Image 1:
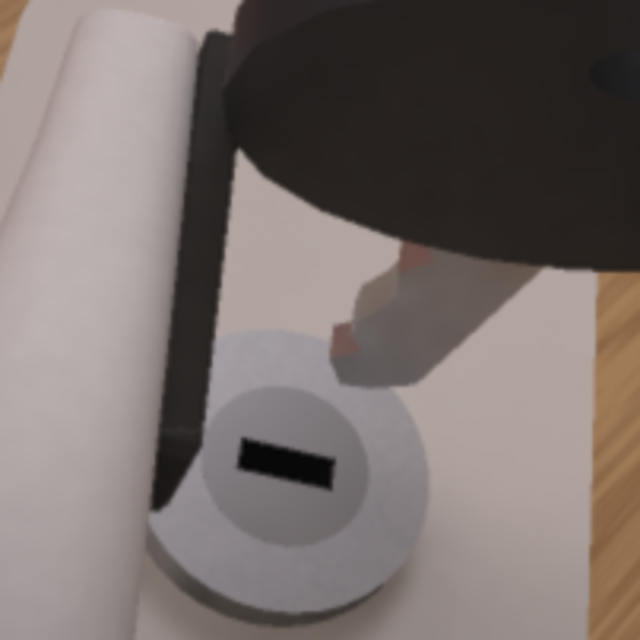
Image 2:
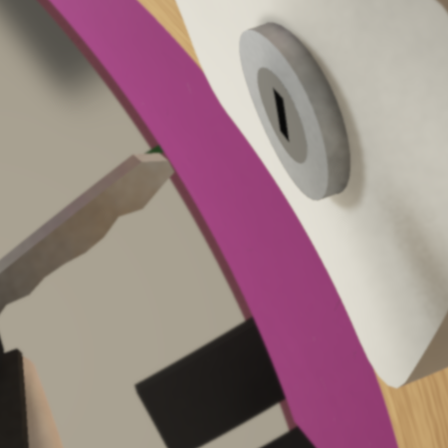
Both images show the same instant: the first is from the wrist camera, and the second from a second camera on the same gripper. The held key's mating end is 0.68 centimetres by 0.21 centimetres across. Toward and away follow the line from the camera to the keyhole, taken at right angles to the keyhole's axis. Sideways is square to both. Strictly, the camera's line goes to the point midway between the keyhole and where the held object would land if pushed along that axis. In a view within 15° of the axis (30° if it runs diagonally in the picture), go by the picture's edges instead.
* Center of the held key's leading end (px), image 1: (356, 370)
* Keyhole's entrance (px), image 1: (286, 464)
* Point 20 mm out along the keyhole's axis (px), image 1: (373, 340)
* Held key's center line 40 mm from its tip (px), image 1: (544, 158)
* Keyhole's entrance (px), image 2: (281, 115)
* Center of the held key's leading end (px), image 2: (166, 162)
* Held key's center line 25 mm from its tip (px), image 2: (14, 281)
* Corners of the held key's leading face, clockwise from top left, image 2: (159, 153), (168, 160), (174, 171), (165, 164)
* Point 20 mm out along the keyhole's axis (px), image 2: (142, 168)
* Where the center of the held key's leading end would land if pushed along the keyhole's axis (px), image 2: (284, 118)
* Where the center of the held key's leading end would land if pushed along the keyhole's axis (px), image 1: (285, 471)

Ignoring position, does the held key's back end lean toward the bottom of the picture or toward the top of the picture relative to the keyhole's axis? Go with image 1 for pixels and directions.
Down

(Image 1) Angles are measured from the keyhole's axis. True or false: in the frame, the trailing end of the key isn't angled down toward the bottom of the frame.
False

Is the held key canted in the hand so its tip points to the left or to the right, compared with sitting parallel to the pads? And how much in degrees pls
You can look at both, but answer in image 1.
Right, 6 degrees

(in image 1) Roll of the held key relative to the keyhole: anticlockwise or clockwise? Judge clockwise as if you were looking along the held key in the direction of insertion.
Anticlockwise

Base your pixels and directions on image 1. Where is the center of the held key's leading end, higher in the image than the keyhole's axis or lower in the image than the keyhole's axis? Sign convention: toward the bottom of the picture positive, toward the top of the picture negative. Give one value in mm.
+0.6

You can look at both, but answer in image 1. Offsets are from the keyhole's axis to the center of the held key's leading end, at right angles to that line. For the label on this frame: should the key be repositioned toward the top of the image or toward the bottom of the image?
Top

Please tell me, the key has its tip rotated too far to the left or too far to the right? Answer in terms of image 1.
Too far to the right.

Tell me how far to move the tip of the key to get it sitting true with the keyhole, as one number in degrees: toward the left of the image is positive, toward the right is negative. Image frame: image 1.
6°

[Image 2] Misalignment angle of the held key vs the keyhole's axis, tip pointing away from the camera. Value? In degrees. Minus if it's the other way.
+8

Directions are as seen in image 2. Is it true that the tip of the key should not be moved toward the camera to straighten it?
No
